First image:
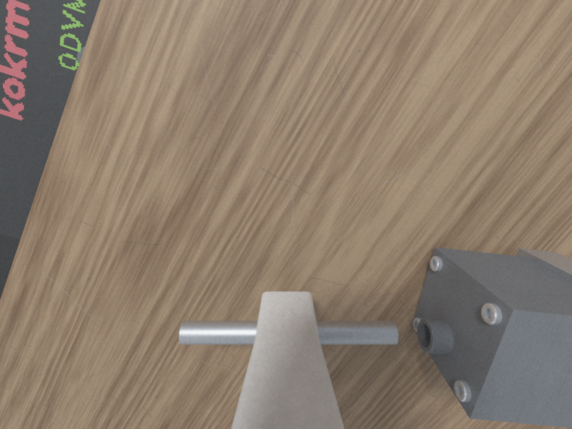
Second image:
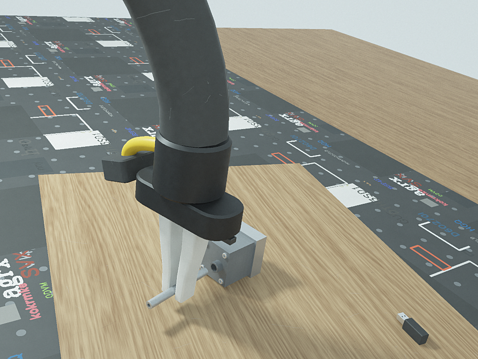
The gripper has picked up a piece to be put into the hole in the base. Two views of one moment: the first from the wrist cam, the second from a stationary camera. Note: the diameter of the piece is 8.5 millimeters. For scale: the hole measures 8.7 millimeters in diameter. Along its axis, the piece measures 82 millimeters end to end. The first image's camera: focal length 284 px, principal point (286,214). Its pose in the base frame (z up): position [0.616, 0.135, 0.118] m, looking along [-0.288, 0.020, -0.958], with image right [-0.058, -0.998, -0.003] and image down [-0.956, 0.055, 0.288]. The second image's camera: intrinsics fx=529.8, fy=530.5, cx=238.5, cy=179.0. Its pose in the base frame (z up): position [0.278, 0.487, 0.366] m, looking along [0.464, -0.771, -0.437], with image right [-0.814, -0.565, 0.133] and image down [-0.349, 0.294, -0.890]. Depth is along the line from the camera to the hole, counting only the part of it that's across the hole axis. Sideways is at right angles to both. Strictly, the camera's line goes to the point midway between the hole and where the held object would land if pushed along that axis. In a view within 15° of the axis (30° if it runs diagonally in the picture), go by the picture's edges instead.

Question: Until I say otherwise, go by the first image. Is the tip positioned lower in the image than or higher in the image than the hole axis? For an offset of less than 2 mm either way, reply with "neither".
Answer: neither
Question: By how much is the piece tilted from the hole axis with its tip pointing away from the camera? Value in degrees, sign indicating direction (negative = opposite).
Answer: -4
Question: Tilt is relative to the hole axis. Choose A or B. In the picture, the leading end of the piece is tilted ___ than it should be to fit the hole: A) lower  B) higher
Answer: B
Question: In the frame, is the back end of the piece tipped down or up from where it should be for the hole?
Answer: down
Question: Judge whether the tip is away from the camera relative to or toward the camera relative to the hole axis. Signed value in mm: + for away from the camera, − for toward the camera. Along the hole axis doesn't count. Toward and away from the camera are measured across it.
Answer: -0.6
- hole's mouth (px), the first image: (424,335)
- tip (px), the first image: (394,332)
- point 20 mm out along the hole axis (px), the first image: (374,330)
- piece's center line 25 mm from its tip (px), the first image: (329,332)
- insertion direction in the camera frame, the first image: [0.99, 0.11, 0.03]
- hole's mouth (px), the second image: (213,267)
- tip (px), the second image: (205,271)
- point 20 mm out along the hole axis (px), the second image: (200,274)
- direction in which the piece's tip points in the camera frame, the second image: [0.61, -0.27, 0.74]
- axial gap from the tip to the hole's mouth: 12.4 mm
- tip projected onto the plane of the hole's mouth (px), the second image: (213,267)
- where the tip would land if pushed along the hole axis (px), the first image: (425,335)
